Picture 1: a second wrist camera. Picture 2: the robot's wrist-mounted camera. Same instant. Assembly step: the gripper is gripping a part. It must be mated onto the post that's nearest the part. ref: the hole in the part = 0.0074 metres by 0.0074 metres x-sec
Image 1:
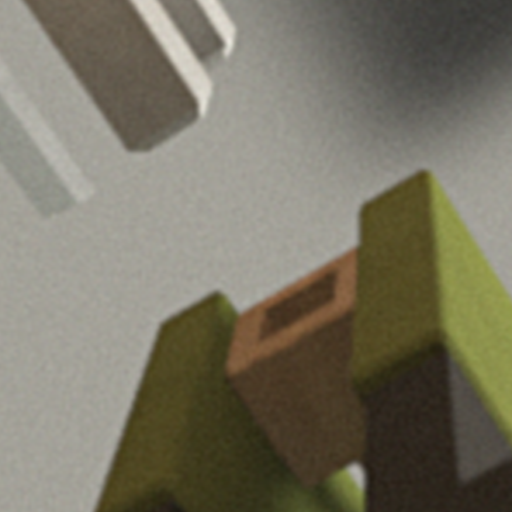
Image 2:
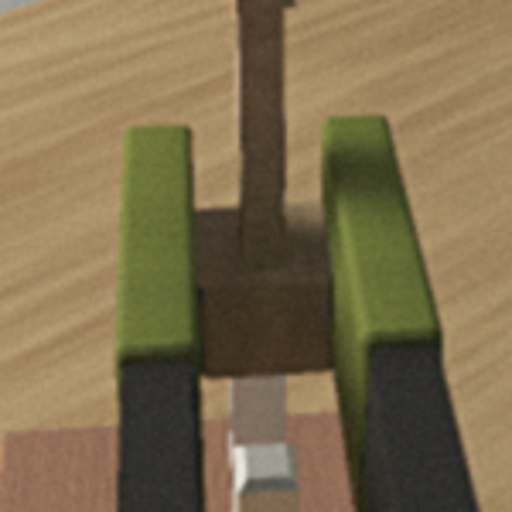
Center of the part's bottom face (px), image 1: (297, 305)
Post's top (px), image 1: (177, 127)
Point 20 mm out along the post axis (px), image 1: (313, 328)
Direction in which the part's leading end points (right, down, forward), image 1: [-0.55, -0.78, -0.29]
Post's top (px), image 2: (266, 460)
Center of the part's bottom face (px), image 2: (264, 334)
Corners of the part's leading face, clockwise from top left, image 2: (198, 297), (321, 290), (334, 374), (201, 383)
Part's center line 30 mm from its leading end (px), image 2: (259, 91)
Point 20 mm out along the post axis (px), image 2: (263, 316)
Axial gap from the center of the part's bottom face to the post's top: 17.6 mm
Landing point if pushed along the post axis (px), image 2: (266, 460)
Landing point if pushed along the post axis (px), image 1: (177, 127)

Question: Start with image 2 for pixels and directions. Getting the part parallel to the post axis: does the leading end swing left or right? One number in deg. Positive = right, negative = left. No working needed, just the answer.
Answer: 0
